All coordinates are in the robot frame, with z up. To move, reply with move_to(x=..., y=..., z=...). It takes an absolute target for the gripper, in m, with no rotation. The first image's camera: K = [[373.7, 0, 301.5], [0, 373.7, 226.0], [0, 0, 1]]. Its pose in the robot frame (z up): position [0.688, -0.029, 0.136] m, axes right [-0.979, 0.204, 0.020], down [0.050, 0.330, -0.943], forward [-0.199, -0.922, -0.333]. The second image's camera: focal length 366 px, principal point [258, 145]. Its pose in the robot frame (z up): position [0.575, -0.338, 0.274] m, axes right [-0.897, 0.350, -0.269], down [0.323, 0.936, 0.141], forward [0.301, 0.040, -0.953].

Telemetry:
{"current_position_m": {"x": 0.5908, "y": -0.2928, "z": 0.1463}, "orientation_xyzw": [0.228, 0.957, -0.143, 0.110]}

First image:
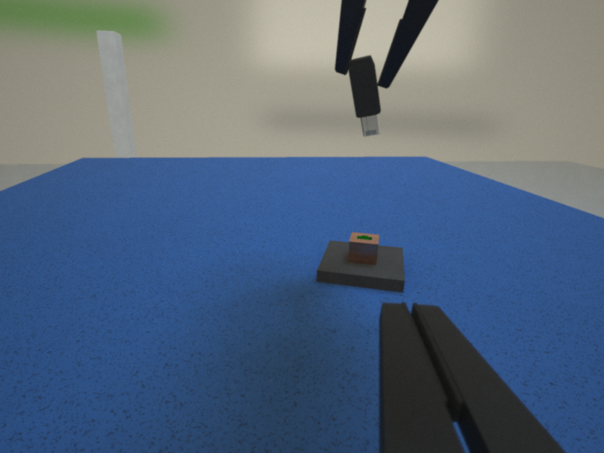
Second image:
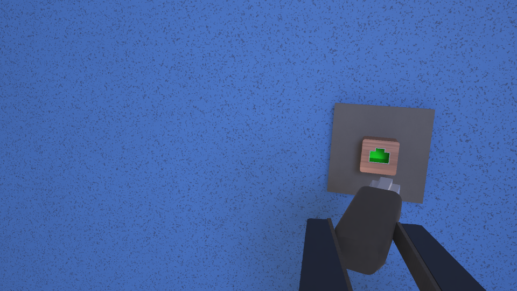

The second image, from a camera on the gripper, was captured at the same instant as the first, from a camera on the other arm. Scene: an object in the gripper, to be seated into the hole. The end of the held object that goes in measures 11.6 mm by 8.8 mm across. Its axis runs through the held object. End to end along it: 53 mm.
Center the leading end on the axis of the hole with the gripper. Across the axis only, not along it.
move_to(x=0.5899, y=-0.2924, z=0.1463)
